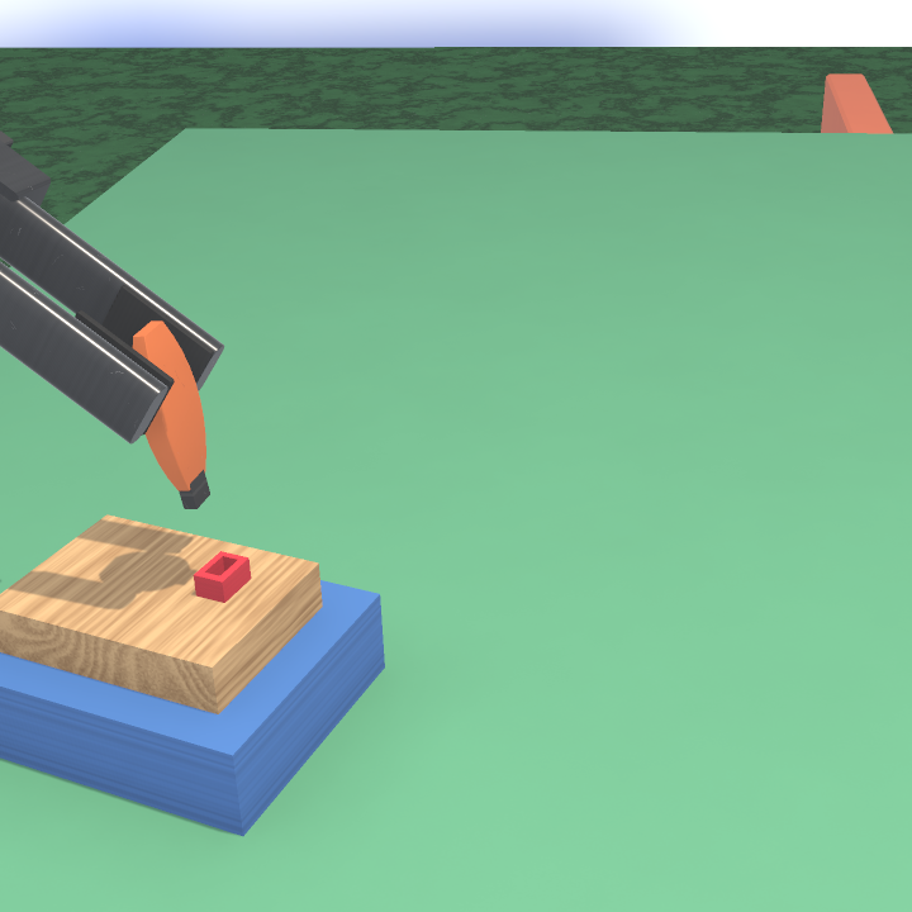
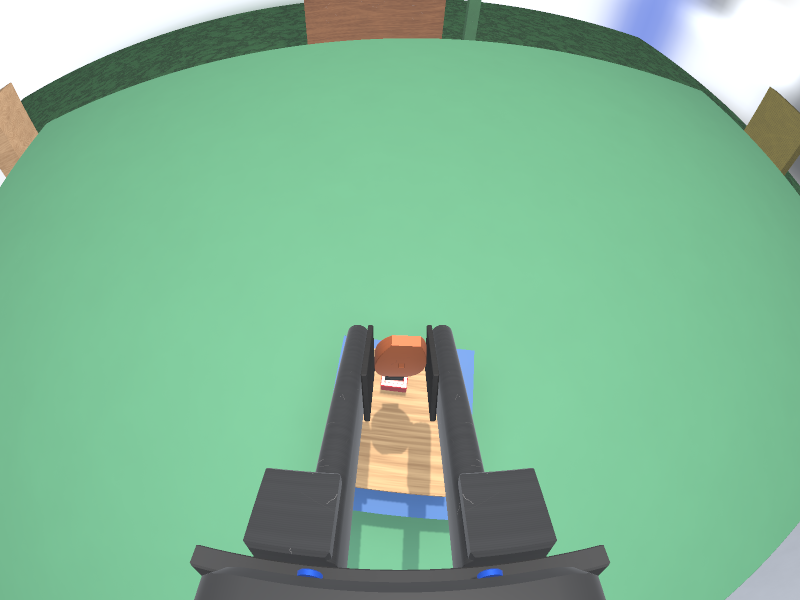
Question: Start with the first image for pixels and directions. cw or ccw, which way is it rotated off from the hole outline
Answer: ccw

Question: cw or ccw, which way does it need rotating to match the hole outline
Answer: cw

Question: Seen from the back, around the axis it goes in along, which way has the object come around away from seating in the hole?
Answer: Counterclockwise

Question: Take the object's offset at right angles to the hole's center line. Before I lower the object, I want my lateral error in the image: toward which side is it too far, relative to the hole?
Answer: The left.

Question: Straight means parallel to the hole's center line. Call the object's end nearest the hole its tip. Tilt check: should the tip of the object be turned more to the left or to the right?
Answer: left

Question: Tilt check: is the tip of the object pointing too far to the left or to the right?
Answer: right

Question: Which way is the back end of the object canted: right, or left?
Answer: It's canted left.

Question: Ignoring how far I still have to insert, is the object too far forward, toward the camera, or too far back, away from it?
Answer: It's too far back.
